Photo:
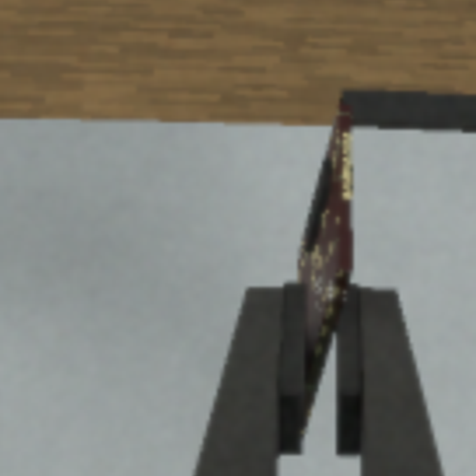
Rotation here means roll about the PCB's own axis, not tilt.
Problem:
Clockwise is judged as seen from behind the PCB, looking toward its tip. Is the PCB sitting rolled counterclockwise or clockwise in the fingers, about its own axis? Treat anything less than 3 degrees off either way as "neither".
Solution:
Clockwise

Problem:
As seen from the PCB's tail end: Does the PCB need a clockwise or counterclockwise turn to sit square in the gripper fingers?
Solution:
Counterclockwise

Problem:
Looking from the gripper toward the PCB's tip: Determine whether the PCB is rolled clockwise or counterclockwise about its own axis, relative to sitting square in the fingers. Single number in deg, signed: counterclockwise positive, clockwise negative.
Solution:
-13
